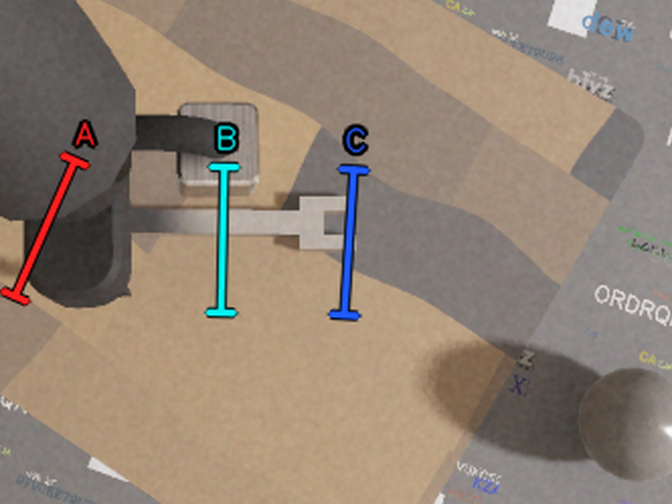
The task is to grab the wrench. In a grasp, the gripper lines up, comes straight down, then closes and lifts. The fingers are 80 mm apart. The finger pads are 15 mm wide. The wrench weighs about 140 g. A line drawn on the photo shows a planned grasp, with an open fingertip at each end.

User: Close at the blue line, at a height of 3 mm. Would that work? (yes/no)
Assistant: yes
